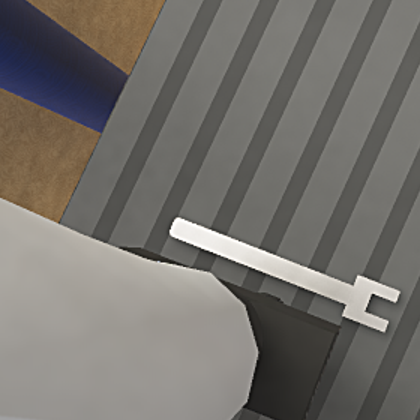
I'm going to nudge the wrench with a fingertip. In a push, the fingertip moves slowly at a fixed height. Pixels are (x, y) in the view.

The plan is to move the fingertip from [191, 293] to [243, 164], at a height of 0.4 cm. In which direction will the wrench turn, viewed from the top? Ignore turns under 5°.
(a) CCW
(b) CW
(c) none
b

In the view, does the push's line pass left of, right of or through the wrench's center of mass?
Left of it

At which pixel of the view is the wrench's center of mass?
[292, 272]

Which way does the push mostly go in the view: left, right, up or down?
up
